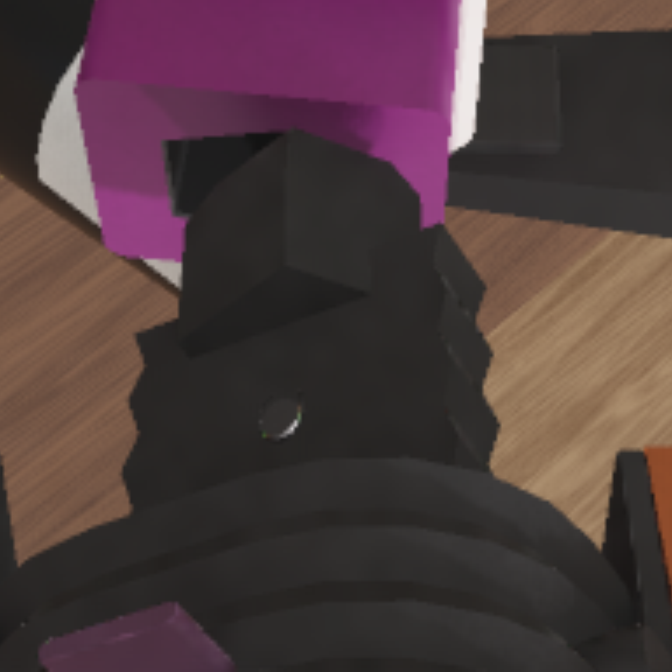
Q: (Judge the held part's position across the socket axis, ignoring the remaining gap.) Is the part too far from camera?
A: No
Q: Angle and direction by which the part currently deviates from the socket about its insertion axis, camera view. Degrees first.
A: 28° counterclockwise
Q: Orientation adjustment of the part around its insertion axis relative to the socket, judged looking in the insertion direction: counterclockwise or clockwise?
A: clockwise
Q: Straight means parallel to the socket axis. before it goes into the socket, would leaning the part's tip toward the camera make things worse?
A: no
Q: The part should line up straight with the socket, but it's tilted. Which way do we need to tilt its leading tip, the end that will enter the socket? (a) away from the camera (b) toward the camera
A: b
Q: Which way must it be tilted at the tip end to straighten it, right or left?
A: right
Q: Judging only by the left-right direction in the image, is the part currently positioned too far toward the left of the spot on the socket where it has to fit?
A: No
